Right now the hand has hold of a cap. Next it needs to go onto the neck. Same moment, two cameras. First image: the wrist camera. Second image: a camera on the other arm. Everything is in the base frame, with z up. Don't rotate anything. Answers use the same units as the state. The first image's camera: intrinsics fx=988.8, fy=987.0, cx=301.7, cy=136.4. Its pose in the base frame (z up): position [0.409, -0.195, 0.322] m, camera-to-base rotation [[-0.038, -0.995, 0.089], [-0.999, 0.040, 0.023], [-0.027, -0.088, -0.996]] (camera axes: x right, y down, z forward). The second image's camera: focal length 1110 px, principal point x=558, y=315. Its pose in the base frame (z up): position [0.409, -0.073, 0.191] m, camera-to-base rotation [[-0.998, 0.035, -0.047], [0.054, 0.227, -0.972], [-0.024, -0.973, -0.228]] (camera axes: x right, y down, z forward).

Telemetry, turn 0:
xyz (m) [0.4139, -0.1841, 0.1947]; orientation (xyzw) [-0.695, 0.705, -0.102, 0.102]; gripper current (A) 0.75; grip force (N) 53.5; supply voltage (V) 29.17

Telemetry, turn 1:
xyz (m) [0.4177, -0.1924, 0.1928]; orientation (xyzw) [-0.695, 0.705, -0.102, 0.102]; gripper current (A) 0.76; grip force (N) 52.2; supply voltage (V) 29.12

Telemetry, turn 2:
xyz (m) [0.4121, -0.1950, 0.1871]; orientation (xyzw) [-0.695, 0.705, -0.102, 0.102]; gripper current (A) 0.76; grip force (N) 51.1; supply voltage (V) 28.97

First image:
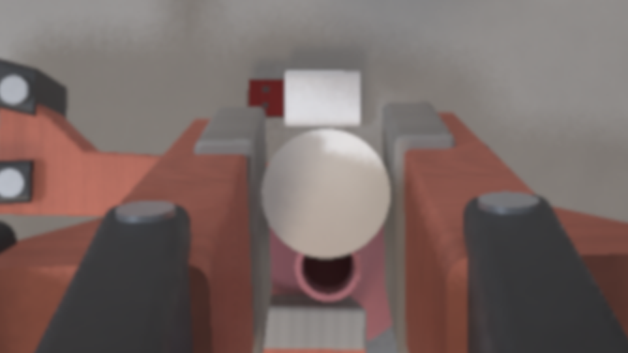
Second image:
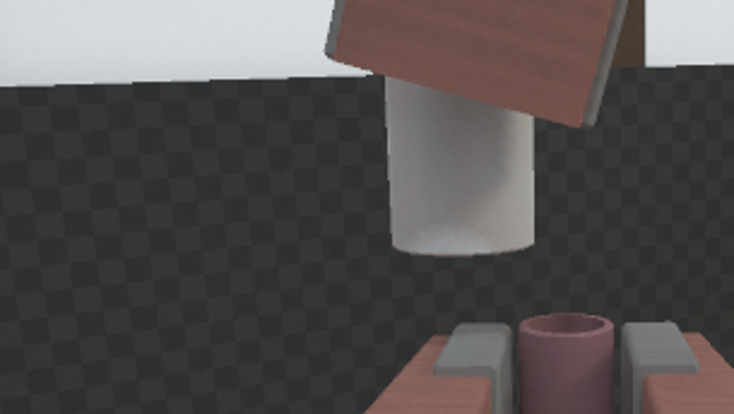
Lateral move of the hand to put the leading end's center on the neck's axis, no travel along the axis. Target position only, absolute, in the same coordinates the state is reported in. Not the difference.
[0.4009, -0.1949, 0.1870]
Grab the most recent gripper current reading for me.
0.76 A
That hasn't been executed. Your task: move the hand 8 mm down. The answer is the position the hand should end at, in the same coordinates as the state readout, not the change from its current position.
[0.4121, -0.1950, 0.1791]
